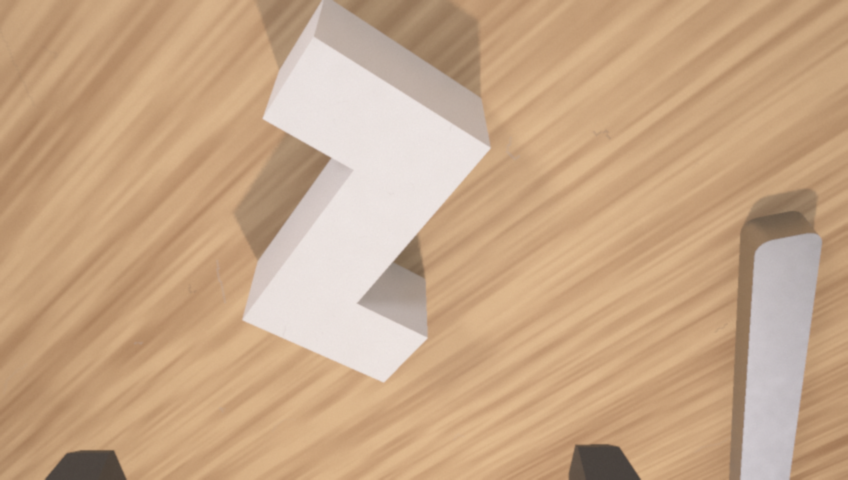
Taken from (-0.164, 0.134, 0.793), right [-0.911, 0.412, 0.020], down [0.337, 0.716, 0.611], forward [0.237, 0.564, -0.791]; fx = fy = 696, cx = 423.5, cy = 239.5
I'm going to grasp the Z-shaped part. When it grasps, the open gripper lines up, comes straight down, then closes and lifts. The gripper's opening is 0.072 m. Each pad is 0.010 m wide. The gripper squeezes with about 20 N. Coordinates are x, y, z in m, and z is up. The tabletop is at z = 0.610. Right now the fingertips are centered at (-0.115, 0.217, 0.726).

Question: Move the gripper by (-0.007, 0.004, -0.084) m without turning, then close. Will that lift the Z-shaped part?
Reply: No.

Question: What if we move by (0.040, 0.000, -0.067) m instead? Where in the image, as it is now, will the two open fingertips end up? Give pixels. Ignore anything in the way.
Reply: (77, 274) and (367, 272)

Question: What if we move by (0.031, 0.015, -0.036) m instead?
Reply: (104, 397) and (428, 394)

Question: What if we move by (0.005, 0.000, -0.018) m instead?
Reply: (130, 384) and (525, 380)
